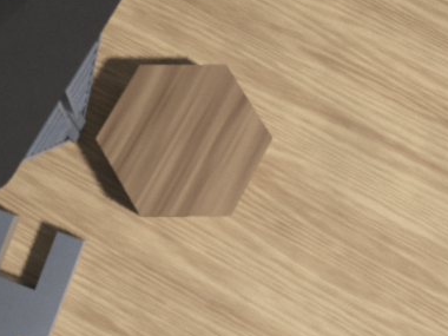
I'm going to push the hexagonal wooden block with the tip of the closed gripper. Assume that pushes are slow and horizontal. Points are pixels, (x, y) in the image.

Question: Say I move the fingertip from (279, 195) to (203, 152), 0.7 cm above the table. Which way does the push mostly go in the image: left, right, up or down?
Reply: left

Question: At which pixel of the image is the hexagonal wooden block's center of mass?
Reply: (182, 142)

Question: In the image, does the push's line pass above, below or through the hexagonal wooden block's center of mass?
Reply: Through it

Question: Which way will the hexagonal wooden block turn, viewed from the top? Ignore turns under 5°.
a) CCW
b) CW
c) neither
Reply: c
